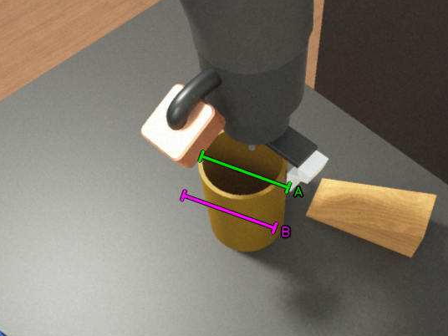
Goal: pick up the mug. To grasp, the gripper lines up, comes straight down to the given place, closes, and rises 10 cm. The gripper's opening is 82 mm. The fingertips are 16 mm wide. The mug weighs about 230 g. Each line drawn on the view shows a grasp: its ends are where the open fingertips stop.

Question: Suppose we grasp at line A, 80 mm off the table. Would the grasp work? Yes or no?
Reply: Yes
